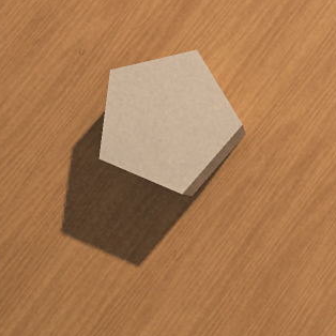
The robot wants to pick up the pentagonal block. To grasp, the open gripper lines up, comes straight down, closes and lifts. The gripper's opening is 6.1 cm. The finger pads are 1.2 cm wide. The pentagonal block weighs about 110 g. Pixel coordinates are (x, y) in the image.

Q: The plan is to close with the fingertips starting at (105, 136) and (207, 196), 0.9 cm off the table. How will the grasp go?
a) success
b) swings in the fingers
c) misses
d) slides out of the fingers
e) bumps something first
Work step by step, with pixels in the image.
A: Way in: clear.
The fingers overlap it by 2.9 cm from their tips.
Width at the pads: 5.0 cm
Once gripped, the pads press on it about 20° from head-on.
Weight: about 110 g
Center of mass: (172, 123), 2.4 cm horizontally from the middle of where it's gripped
The pads can hold that.
Answer: a
